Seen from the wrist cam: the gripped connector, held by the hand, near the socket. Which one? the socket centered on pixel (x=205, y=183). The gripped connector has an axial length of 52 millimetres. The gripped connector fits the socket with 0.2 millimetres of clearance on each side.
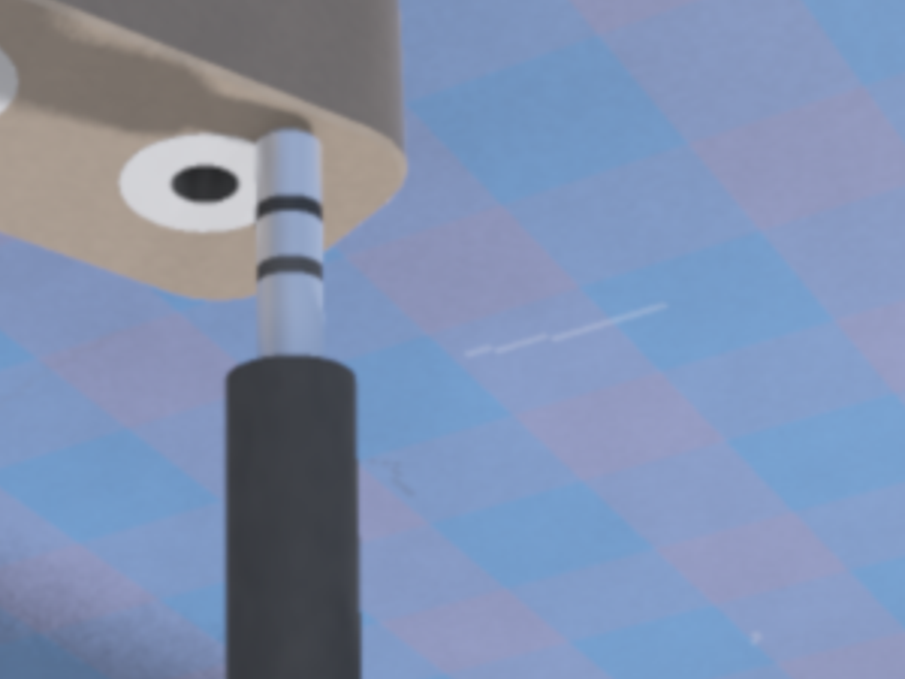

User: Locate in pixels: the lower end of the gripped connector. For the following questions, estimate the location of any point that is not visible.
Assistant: (288, 137)
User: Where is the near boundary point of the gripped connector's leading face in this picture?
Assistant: (288, 127)
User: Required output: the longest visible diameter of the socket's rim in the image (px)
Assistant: 70
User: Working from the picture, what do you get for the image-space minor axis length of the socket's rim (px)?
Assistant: 39
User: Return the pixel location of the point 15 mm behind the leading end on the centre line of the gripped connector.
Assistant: (290, 398)
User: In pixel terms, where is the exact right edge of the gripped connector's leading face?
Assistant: (310, 137)
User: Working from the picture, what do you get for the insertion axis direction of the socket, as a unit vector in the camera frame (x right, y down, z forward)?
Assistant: [-0.01, -0.86, 0.51]
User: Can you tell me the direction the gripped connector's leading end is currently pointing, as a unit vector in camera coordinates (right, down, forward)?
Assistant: [-0.01, -0.93, 0.38]
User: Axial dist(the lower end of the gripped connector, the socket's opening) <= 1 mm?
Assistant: Yes
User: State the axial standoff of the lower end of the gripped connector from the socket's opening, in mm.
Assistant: 0.3
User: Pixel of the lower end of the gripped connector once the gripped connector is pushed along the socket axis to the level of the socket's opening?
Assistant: (288, 132)
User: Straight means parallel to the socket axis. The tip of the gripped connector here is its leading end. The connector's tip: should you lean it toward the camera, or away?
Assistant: away
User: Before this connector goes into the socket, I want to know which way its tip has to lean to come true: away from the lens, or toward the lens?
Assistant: Away from the lens
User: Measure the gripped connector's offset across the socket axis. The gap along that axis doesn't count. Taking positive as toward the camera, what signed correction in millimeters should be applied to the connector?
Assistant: -4.7 mm
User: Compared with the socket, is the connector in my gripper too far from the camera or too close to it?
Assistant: It's too close to the camera.
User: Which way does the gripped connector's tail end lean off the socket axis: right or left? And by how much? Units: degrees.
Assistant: 0°
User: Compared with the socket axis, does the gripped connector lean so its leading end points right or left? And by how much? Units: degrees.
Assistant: 0°
